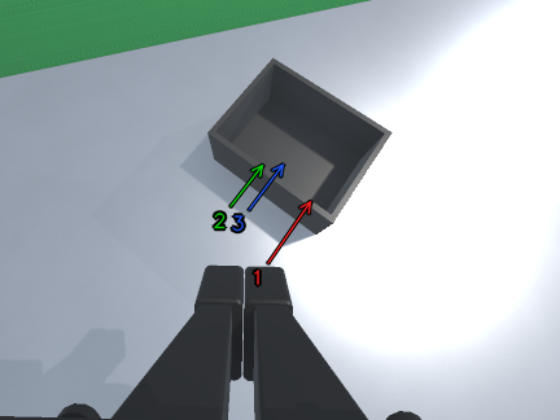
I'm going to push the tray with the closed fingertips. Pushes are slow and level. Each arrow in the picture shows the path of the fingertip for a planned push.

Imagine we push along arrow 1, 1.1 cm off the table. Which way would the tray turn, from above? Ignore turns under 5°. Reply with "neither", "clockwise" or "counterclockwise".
counterclockwise
